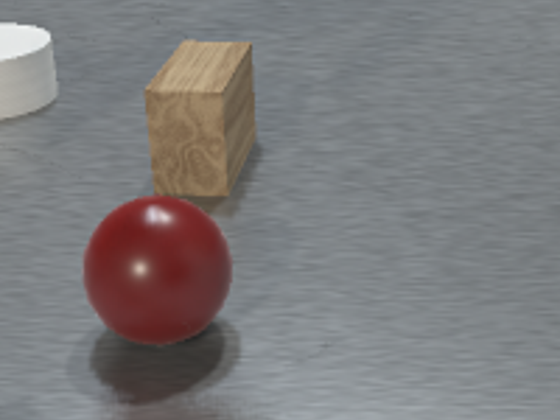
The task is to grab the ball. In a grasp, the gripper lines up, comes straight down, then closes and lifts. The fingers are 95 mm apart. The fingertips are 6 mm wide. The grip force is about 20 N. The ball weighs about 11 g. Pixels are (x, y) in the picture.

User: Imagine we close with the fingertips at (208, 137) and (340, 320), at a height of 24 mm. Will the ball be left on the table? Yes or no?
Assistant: Yes
